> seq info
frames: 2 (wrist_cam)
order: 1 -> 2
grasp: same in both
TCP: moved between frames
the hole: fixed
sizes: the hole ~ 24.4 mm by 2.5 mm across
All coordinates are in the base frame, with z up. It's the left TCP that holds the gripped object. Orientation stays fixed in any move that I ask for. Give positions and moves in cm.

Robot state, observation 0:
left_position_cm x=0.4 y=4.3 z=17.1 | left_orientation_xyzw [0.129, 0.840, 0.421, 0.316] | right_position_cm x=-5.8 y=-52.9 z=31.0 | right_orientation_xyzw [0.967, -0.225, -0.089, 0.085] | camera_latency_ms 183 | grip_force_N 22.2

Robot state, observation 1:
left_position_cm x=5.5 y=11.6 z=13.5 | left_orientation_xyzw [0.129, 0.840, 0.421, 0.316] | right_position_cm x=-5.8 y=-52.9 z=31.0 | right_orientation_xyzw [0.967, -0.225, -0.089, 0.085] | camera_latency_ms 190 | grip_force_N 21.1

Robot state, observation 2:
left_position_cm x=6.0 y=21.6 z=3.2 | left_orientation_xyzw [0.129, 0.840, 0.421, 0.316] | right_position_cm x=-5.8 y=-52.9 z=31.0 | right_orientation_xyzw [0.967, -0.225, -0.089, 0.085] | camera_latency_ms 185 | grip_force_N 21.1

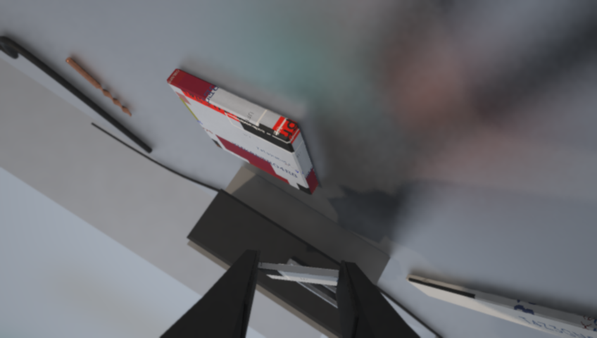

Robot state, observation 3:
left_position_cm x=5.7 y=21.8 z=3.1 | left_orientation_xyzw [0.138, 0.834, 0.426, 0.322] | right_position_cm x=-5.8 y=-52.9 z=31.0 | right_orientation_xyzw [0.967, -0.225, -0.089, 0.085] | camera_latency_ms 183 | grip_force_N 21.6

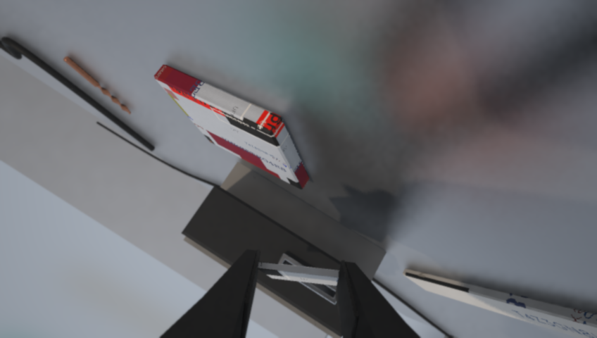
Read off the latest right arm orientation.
[0.967, -0.225, -0.089, 0.085]
